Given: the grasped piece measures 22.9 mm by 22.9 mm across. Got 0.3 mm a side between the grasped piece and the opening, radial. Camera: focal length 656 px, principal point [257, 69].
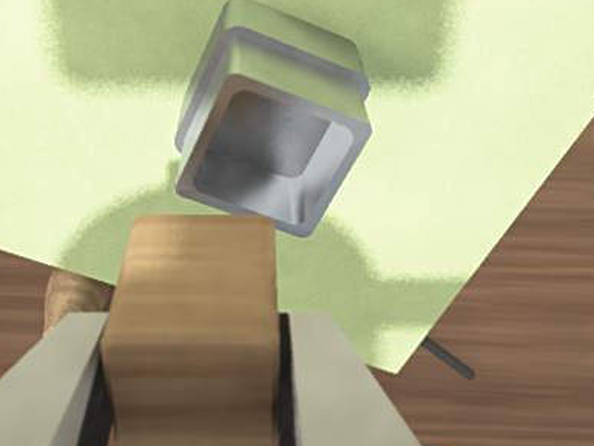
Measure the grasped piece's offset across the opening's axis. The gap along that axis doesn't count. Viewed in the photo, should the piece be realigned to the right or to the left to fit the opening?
Right
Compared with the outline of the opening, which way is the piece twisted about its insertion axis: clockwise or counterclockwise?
It's twisted counterclockwise.
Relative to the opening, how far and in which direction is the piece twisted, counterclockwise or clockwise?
It's twisted 24° counterclockwise.
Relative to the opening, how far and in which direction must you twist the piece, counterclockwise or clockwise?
Twist it 24° clockwise.
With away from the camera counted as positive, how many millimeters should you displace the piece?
-10.8 mm
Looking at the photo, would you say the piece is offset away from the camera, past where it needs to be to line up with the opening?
Yes
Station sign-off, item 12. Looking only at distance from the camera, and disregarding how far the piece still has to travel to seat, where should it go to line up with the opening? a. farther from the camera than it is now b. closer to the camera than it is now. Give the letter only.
b
